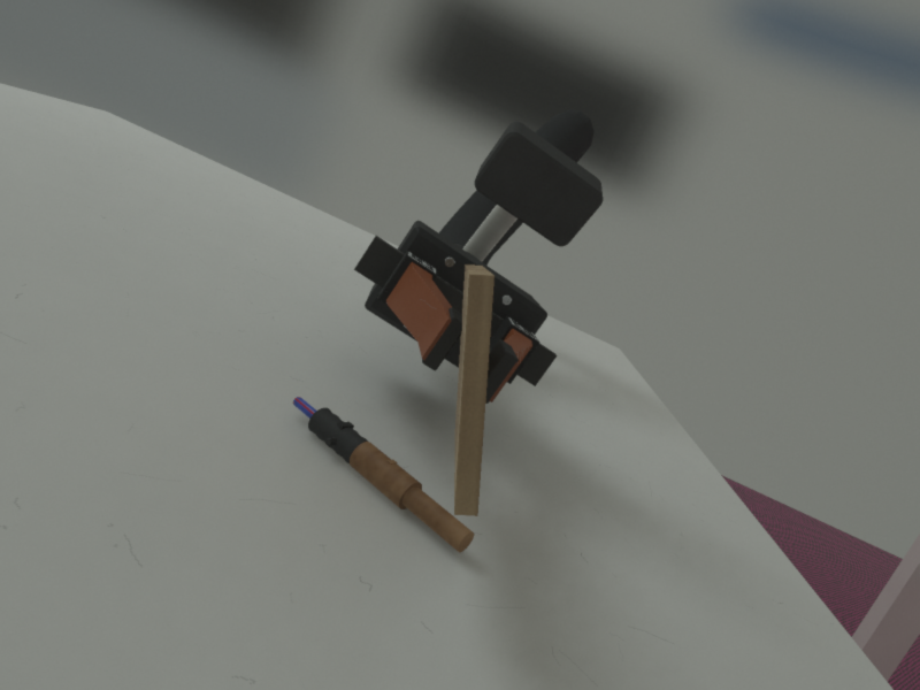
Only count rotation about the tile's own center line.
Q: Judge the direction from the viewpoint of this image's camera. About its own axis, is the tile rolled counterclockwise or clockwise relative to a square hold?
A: Counterclockwise

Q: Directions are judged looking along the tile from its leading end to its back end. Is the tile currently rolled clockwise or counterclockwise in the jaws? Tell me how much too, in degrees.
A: Counterclockwise, 30°

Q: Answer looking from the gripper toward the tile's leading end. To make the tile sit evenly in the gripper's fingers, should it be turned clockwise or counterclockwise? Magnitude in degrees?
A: Counterclockwise, 30°

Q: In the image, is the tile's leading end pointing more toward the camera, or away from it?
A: Toward
